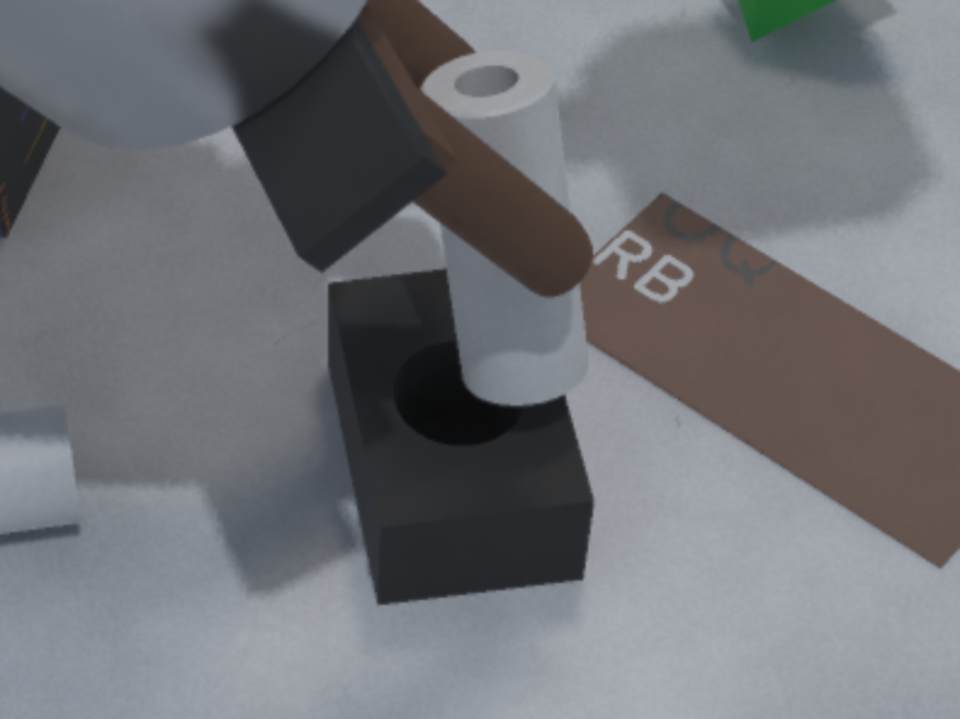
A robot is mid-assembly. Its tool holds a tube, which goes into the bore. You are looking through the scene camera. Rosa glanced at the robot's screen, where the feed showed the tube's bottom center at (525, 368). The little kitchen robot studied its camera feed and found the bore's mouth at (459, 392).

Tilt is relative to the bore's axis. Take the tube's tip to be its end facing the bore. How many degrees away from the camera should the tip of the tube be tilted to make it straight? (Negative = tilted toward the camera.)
16.8°
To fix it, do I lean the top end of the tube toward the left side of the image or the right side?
Right side
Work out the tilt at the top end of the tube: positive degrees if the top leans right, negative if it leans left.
-10.6°
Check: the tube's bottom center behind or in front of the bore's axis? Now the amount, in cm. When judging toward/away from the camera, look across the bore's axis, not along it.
in front, 0.1 cm
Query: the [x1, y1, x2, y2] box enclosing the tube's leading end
[462, 333, 588, 405]
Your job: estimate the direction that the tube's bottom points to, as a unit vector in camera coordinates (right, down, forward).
[0.19, 0.84, 0.51]
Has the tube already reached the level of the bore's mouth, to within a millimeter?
no
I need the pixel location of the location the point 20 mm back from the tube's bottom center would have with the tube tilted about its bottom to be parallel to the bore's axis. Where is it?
(533, 283)
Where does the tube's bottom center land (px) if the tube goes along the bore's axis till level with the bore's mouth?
(522, 401)
